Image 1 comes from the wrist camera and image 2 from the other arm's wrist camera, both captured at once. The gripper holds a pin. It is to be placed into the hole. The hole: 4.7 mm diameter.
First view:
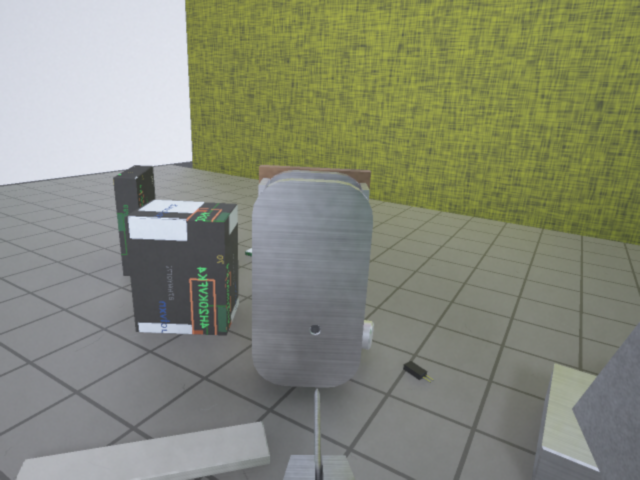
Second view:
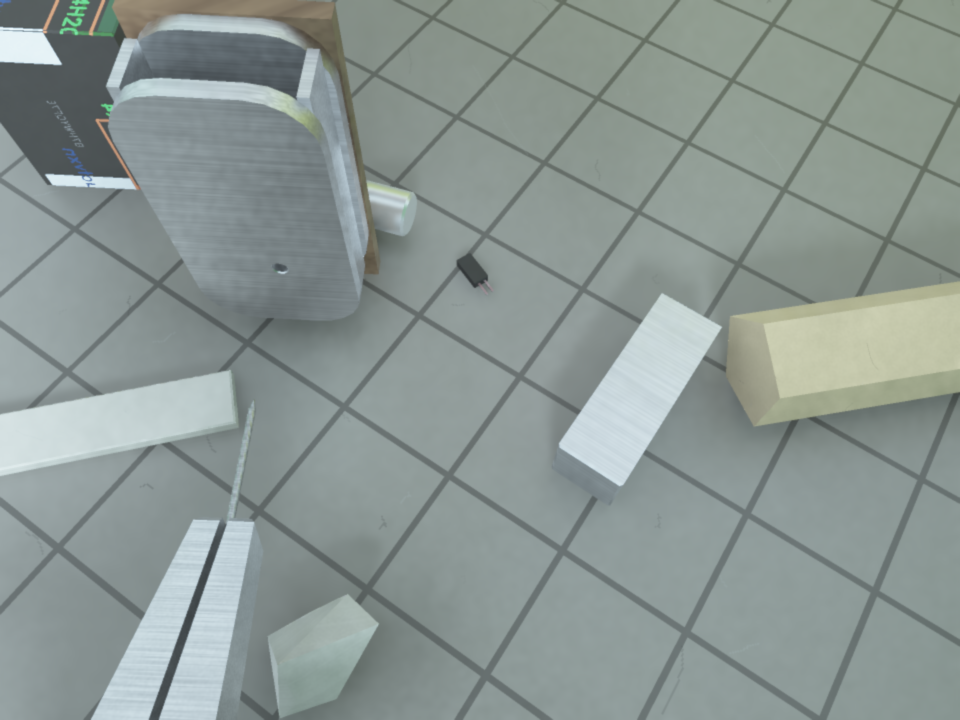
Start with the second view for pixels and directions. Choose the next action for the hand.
Move the pin 2.3 mm farther from the camera. Then guide it straight in.
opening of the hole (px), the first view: [315, 329]
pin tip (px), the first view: [317, 388]
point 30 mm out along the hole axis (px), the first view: [314, 369]
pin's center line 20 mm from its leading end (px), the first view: [317, 429]
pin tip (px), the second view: [254, 399]
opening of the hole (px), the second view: [279, 268]
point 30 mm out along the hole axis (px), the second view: [261, 356]
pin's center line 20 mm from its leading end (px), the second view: [240, 469]
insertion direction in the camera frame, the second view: [0.05, -0.89, 0.45]
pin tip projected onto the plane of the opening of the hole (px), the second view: [281, 265]
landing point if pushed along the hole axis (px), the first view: [317, 325]
